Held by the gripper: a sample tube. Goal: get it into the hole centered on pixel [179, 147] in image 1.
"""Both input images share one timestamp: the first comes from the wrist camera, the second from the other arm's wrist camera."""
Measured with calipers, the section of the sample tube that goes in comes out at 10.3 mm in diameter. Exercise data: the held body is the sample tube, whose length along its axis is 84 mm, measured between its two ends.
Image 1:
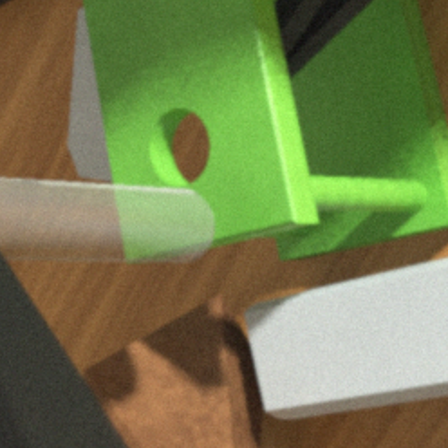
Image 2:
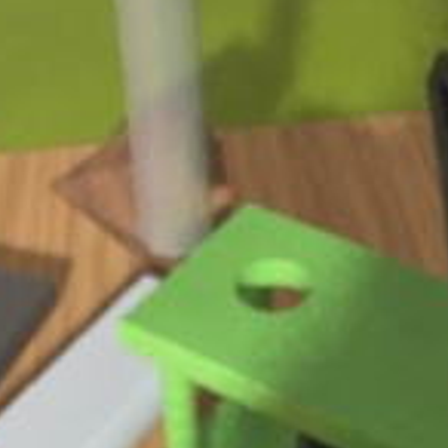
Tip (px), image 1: (188, 225)
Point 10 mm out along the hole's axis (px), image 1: (132, 144)
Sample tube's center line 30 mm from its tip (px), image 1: (31, 219)
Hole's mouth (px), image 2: (273, 285)
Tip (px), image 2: (176, 235)
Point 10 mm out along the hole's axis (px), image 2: (272, 232)
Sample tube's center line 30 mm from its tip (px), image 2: (163, 60)
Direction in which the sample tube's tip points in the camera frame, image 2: [-0.03, 0.82, 0.56]
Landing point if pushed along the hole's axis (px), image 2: (179, 276)
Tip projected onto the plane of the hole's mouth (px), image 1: (224, 226)
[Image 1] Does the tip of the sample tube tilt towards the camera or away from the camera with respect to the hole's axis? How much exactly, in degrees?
Away, 1°
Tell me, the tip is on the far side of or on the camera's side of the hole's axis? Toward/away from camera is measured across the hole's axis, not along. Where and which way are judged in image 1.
Camera's side
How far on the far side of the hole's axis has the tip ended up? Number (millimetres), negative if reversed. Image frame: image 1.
-8.5
